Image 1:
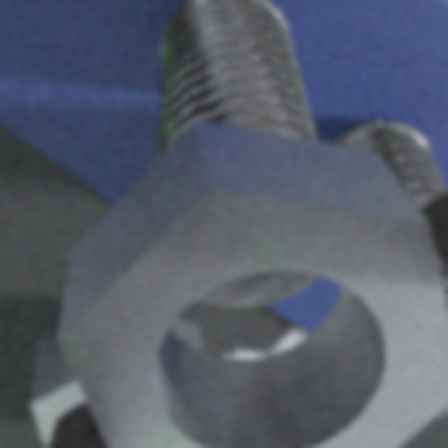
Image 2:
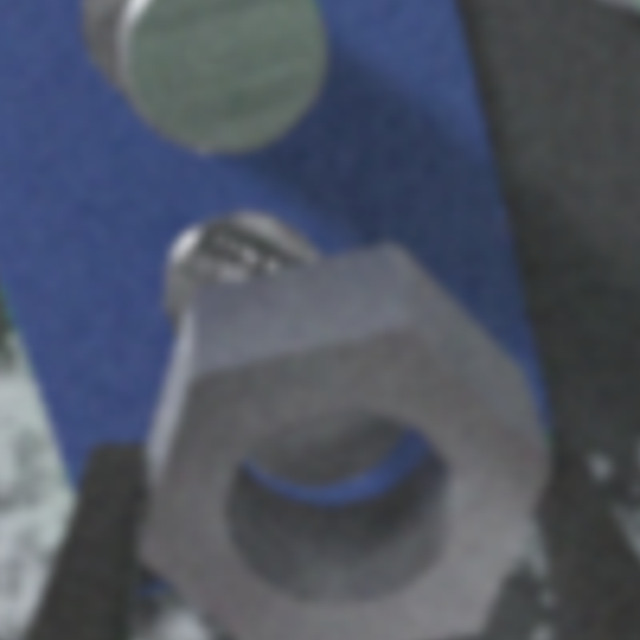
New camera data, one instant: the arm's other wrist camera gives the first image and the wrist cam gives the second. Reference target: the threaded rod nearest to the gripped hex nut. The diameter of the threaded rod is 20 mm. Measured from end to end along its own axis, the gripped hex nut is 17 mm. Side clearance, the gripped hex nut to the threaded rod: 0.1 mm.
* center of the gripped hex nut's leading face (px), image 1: [249, 278]
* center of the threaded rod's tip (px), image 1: [247, 249]
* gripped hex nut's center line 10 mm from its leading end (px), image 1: [261, 329]
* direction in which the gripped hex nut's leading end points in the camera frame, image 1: [0.00, -0.22, 0.97]
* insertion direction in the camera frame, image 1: [0.03, -0.47, 0.88]
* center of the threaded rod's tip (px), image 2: [322, 398]
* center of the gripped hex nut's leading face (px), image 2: [333, 412]
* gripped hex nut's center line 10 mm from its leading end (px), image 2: [338, 468]
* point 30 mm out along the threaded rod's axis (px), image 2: [403, 511]
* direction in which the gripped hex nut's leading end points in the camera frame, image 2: [-0.01, -0.55, 0.83]
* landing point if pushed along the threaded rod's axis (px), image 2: [323, 398]
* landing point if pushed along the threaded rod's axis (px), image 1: [246, 249]

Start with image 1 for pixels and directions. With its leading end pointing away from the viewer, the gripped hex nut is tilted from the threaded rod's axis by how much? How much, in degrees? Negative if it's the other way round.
15

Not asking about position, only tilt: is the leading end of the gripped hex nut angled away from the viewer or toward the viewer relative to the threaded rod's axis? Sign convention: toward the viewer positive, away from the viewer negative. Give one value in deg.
-15

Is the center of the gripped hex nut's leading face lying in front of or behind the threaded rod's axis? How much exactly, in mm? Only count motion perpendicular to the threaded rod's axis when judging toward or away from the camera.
0 mm

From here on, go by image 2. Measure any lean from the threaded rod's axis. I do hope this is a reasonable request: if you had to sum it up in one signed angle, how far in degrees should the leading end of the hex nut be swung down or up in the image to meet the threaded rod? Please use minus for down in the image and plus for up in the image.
-12°
